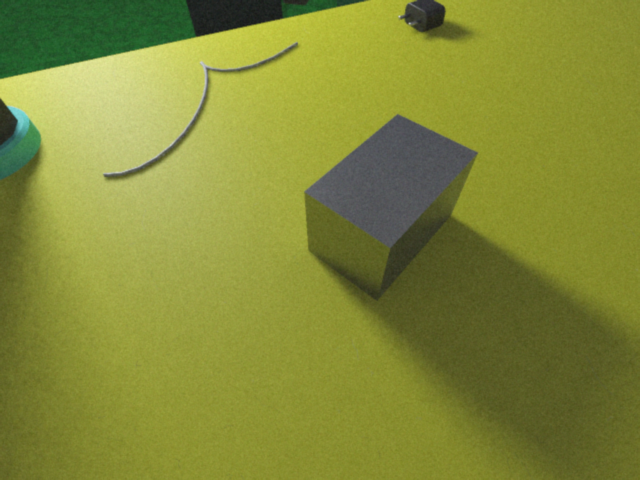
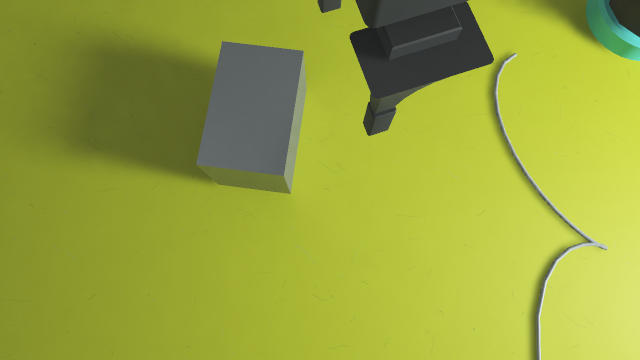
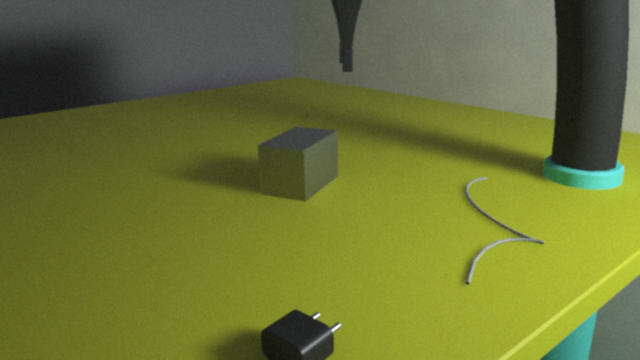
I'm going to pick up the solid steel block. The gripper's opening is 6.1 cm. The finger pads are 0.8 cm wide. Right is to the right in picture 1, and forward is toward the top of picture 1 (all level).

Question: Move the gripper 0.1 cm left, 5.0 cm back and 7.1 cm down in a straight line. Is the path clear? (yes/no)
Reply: yes
